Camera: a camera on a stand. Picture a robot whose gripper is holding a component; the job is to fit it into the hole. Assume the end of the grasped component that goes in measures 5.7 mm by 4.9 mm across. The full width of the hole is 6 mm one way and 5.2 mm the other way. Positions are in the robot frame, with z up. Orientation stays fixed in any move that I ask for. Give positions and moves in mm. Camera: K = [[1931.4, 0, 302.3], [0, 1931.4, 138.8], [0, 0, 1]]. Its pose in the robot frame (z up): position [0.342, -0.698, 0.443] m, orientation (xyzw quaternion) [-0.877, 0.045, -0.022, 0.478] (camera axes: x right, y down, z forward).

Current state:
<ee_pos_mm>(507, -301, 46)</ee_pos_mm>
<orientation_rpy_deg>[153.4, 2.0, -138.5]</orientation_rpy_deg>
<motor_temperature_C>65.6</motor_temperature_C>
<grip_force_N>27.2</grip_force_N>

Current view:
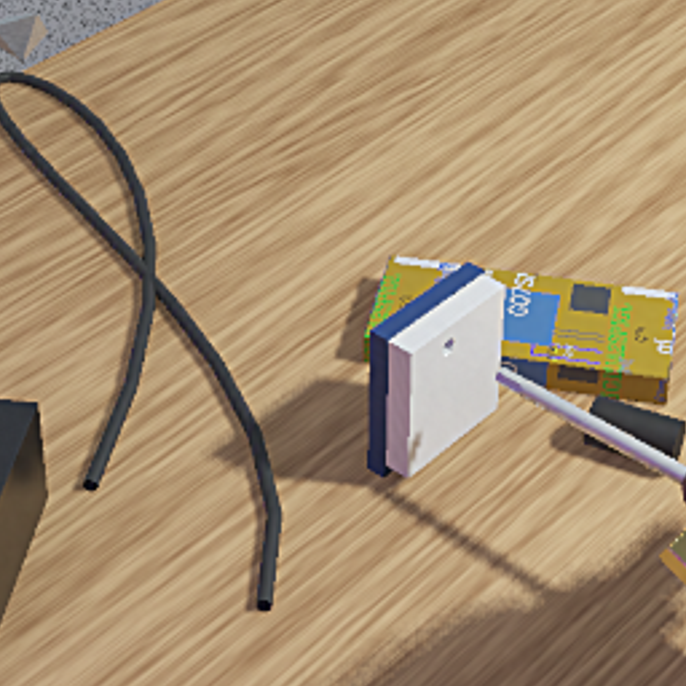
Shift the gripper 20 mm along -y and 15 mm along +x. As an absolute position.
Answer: (522, -321, 46)
